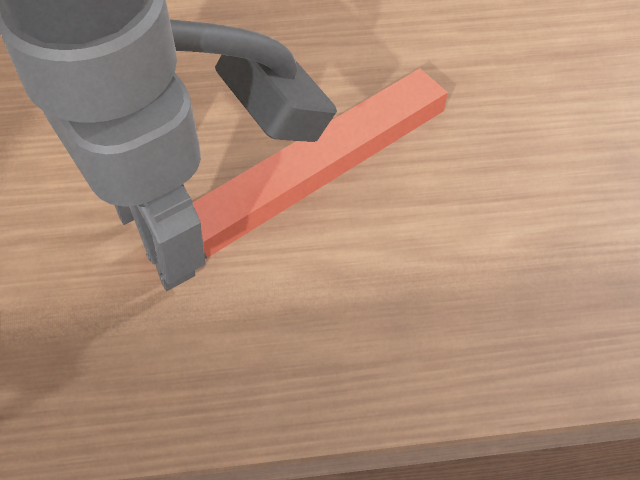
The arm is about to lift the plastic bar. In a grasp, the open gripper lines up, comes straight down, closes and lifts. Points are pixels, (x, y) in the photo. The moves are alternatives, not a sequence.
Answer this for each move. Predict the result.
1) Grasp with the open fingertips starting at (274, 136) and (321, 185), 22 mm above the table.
The fingers miss it, and close on air.
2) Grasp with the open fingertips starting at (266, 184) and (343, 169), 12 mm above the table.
A finger hits the plastic bar on the way in.
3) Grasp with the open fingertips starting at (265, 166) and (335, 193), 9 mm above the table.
A finger hits the plastic bar on the way in.
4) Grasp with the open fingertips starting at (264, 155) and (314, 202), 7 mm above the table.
It's held firmly, and lifts cleanly.
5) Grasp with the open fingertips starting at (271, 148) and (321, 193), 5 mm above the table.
It's held firmly, and lifts cleanly.
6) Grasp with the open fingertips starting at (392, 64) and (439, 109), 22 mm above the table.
The fingers miss it, and close on air.
